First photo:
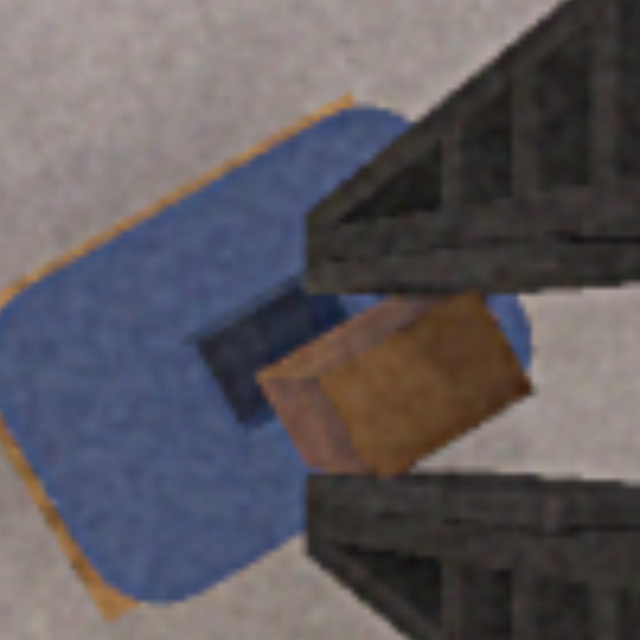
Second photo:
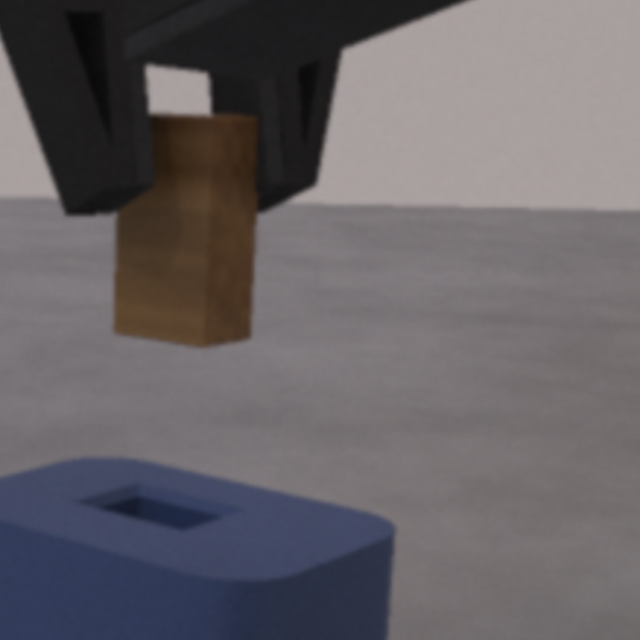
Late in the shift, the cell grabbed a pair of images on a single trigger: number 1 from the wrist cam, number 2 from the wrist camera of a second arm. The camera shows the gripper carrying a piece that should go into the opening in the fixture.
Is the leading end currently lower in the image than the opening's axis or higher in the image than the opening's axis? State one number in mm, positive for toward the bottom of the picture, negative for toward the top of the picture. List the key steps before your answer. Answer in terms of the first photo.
Leading end at (348,381), opening at (287,352)
Gap along the axis ≈ 22.1 mm
Pushed straight in, it lands at (303,381)
Its miss has a component of 28.5 px toward the bottom of the picture
Scale that way ≈ 9.43 px/mm
Offset = 28.5 / 9.43 = 3.0 mm
Final answer: 3.0
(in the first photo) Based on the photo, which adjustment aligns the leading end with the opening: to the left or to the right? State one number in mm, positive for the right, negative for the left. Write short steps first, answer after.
Leading end at (348,381), opening at (287,352)
Gap along the axis ≈ 22.1 mm
Pushed straight in, it lands at (303,381)
Its miss has a component of 16.3 px to the right
Scale that way ≈ 9.26 px/mm
Offset = 16.3 / 9.26 = 1.8 mm
Final answer: -1.8
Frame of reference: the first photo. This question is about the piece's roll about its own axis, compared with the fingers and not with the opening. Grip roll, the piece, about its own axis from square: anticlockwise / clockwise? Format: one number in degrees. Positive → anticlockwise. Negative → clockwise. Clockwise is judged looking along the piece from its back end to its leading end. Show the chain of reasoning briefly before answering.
Across its leading end, its midline runs from (322,335) to (374,427)
Square in the fingers, that would run from (349,328) to (348,434)
So it's rolled about 30° anticlockwise
Final answer: 30
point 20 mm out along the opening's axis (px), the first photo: (326,350)
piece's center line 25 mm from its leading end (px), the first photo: (418,384)
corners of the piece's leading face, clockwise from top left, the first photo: (255,376), (389,296), (441,387), (307,467)
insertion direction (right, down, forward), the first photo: [-0.17, 0.00, 0.99]
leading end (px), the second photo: (181,337)
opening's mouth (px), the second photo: (159,505)
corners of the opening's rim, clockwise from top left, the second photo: (85,501), (139,486), (233,509), (181,526)
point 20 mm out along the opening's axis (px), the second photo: (164,356)
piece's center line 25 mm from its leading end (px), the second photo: (188,141)
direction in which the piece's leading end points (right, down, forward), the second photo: [-0.02, 0.97, 0.24]
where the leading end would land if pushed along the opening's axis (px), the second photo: (175,500)
